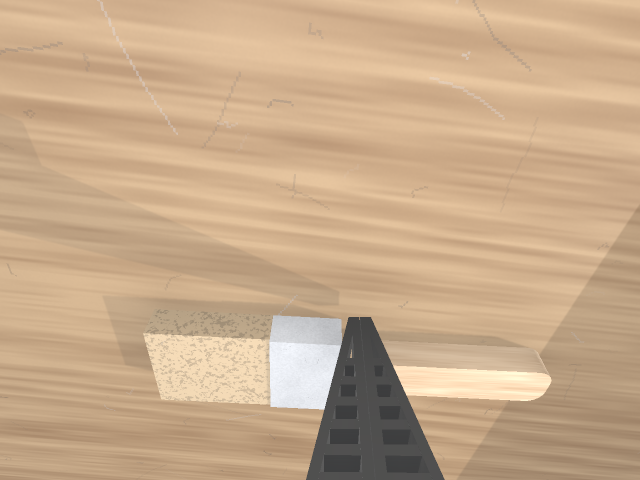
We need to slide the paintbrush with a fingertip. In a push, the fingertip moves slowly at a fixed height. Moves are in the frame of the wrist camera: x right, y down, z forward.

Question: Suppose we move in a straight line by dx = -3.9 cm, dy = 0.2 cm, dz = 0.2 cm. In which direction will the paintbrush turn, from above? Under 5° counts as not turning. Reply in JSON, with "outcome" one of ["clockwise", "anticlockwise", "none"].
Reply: {"outcome": "none"}

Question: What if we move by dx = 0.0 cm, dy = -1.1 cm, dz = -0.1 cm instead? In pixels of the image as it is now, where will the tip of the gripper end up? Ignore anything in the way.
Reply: [359, 293]

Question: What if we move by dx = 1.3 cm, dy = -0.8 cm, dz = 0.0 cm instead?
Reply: [395, 301]

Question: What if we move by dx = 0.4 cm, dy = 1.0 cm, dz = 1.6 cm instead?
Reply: [366, 340]
